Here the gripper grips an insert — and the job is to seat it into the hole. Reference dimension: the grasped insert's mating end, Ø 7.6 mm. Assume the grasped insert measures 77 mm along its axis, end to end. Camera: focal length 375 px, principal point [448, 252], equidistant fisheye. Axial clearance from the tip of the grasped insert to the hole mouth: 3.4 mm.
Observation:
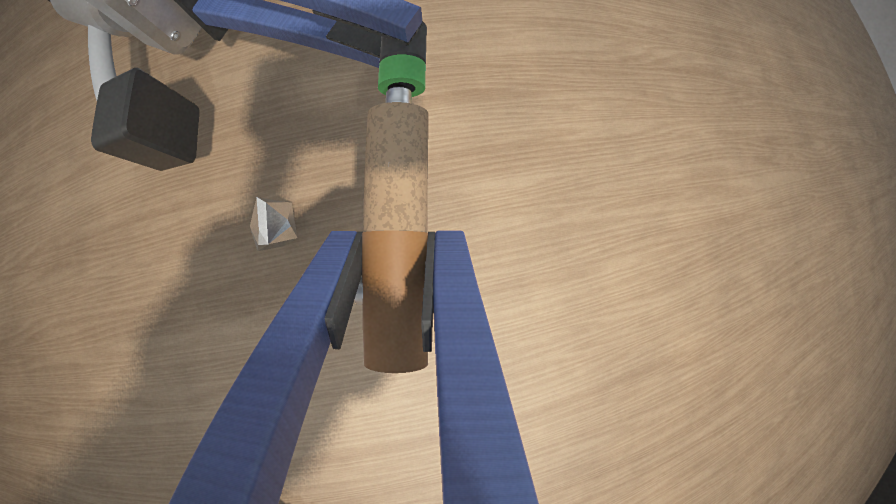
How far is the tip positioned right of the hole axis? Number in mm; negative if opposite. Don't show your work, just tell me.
-1

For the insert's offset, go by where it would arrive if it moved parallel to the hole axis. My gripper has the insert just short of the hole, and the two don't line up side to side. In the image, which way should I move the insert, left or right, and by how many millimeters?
Right, 1 mm

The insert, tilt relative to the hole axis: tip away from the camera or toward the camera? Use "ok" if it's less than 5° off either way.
ok

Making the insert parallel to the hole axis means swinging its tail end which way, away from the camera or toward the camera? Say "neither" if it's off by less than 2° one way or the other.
neither

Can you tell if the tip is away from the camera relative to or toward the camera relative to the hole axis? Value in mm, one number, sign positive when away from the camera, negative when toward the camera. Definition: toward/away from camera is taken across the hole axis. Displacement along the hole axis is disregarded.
-4

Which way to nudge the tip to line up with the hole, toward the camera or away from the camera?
away

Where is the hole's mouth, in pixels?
[401, 88]

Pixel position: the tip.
[399, 92]

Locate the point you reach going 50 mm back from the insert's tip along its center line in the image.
[394, 265]

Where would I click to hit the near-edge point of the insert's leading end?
[399, 86]

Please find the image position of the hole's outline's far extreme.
[401, 94]

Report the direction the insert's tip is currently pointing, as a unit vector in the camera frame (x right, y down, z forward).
[0.00, -1.00, 0.02]

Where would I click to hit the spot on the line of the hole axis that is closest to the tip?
[401, 98]

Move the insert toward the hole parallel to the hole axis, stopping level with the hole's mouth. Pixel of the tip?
[399, 82]
